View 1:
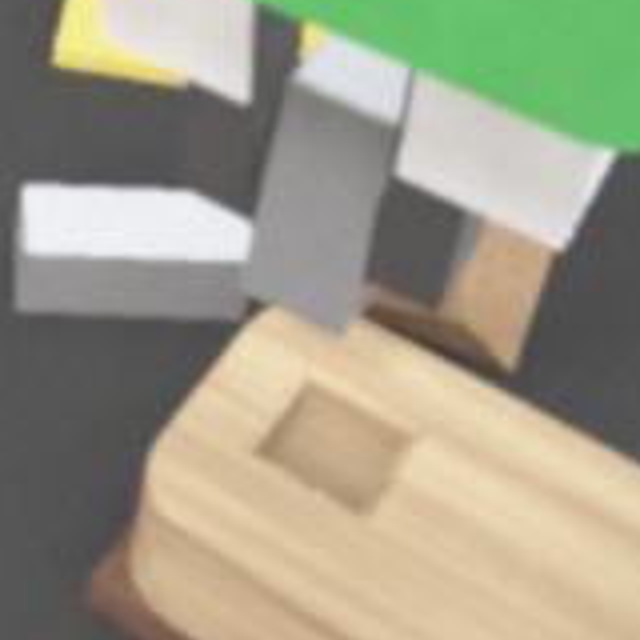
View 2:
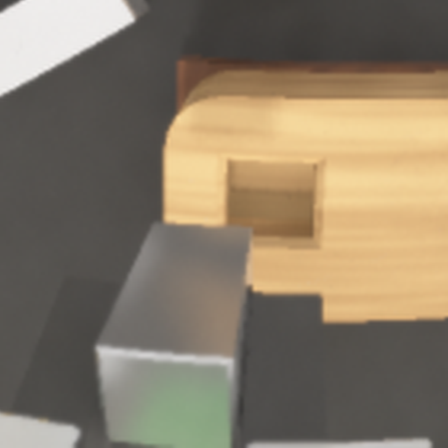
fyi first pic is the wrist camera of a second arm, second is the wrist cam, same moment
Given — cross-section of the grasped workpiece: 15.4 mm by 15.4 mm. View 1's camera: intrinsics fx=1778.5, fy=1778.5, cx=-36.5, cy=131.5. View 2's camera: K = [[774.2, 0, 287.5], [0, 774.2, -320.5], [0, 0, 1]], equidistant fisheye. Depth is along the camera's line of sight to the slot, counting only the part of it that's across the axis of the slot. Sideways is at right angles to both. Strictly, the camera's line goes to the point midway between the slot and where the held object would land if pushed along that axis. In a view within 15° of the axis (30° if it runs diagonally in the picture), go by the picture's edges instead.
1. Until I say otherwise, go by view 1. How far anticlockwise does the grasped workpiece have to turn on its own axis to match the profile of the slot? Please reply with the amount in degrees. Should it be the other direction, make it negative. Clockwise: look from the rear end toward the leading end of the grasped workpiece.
-2.0
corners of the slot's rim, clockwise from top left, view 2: (225, 161), (316, 165), (312, 242), (224, 238)
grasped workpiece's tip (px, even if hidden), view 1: (313, 281)

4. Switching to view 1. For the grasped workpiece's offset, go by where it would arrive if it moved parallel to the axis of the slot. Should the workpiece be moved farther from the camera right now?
No

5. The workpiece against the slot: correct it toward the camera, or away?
toward the camera
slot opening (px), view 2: (269, 203)
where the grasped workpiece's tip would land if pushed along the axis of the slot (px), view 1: (278, 404)

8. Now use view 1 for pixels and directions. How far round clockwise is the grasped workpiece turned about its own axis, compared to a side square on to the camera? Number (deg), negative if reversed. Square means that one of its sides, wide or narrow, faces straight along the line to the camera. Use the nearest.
14.0
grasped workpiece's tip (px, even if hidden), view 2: (204, 263)
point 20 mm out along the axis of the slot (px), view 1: (364, 350)
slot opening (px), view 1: (335, 436)
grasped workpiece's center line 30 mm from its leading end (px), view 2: (177, 362)
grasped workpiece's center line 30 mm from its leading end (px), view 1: (358, 124)
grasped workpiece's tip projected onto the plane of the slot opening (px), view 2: (221, 201)
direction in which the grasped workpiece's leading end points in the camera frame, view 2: [0.01, 0.27, 0.96]
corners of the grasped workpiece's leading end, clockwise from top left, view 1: (290, 226), (383, 272), (339, 339), (243, 290)
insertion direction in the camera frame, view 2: [0.01, 0.27, 0.96]

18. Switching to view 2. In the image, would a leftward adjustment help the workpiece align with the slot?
No
